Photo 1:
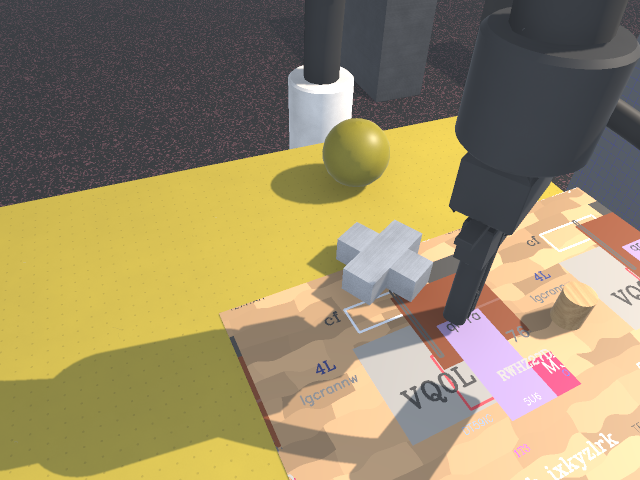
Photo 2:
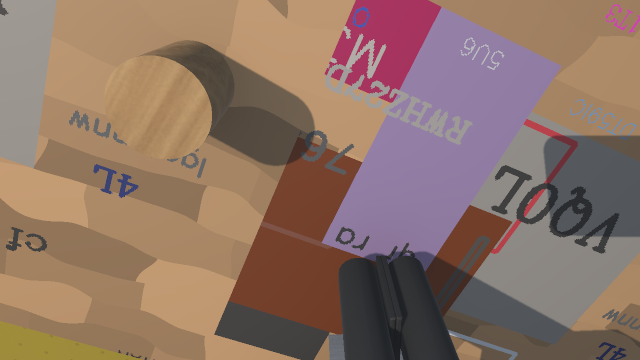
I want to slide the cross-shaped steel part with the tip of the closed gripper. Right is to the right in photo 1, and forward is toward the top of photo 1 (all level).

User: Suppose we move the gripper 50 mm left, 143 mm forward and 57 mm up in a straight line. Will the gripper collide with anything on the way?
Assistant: Yes.
